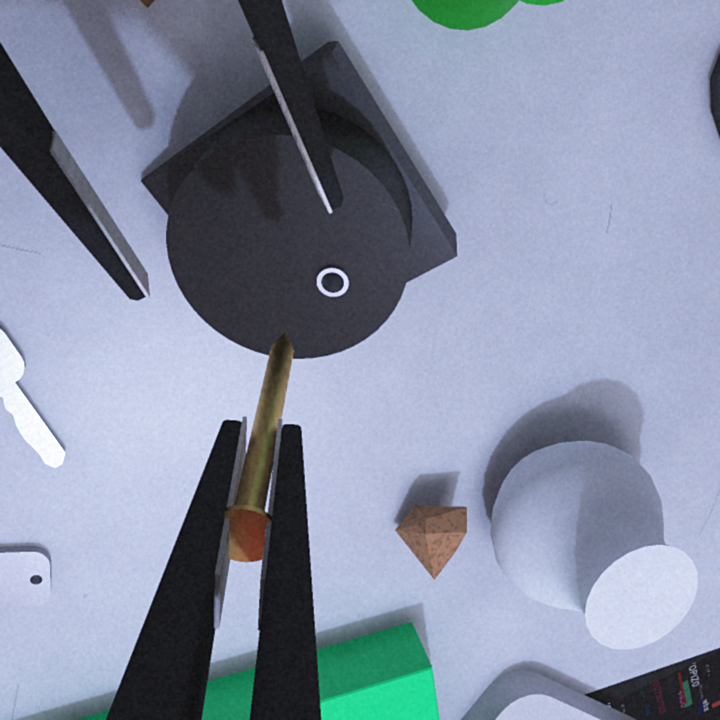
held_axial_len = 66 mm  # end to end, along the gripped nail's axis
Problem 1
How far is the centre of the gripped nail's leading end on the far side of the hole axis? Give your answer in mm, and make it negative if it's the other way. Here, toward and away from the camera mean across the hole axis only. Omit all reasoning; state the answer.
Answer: -4

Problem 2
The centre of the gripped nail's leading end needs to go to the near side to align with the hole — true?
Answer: No

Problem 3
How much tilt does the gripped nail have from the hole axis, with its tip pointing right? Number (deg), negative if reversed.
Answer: -3

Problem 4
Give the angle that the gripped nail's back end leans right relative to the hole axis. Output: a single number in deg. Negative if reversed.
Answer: 3

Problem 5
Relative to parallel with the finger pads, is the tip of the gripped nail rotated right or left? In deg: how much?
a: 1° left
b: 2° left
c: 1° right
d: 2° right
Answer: d

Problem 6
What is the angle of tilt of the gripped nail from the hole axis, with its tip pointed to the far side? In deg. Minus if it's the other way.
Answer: 3

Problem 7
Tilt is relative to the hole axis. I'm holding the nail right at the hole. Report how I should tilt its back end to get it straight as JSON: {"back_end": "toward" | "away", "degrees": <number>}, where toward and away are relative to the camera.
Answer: {"back_end": "away", "degrees": 3}
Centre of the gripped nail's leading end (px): (285, 333)
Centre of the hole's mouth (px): (332, 282)
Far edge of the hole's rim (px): (329, 292)
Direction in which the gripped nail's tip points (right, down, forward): [0.02, -0.51, 0.86]

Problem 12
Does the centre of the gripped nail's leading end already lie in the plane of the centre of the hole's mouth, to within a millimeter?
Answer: No
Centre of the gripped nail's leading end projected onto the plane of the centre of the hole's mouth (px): (307, 263)
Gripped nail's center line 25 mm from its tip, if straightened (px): (265, 397)
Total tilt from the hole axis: 4°
